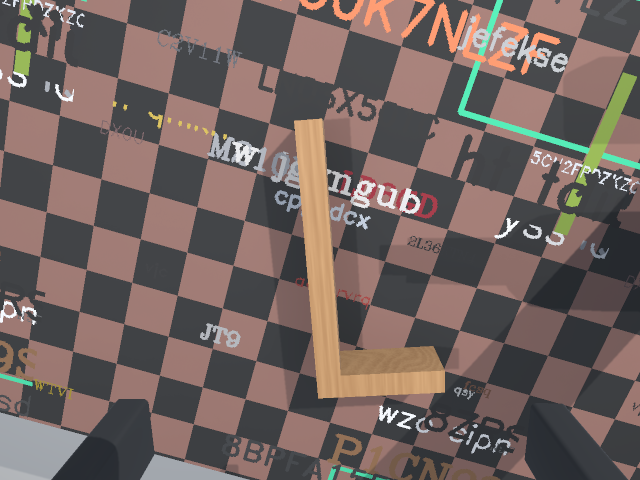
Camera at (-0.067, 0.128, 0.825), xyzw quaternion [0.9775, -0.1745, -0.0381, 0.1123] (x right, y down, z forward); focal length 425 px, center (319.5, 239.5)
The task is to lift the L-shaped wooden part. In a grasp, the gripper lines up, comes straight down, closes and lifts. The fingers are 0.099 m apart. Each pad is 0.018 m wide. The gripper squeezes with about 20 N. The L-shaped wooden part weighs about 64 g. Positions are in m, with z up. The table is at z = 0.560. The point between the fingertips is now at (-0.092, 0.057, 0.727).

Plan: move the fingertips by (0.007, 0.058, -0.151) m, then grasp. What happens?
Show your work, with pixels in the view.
Open fingertips: (227, 172) and (398, 170)
Their height above the table: 0.016 m
Way in: clear.
The fingers overlap it by 0.015 m from their tips.
Width at the pads: 0.015 m
Once gripped, the pads press on it head-on.
Weight: about 64 g
Center of mass: (340, 293), 0.077 m horizontally from the middle of where it's gripped
The pads can hold that.
Answer: It's held firmly, and lifts cleanly.

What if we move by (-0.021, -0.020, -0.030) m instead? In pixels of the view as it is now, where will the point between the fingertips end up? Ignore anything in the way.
(298, 435)
